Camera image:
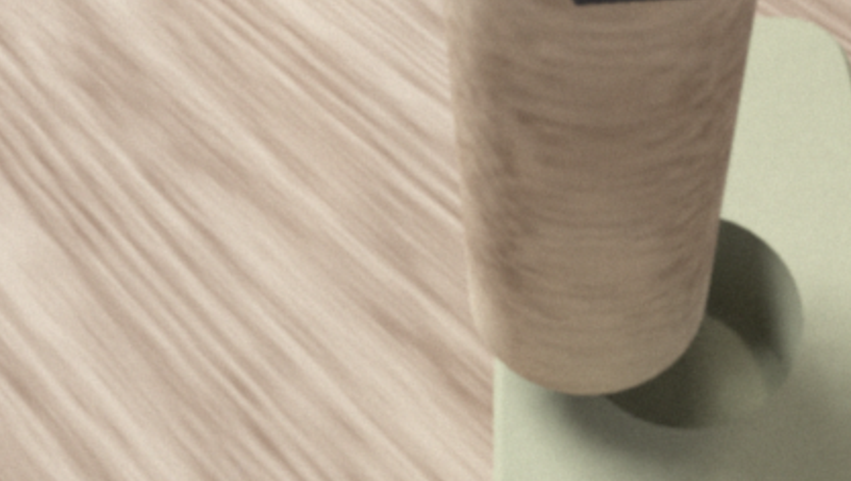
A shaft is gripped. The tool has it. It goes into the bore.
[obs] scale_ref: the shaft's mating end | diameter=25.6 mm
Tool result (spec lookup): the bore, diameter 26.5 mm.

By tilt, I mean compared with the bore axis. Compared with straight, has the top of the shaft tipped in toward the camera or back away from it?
It has tipped 5 degrees back away from the camera.
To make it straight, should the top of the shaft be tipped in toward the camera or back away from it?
It should be tipped 5 degrees in toward the camera.
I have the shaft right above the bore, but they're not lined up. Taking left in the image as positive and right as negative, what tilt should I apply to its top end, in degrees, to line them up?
4°
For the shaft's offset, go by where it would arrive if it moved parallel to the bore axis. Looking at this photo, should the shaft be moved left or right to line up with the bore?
It should be moved right.
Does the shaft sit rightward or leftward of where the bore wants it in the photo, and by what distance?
Leftward, 10.8 mm
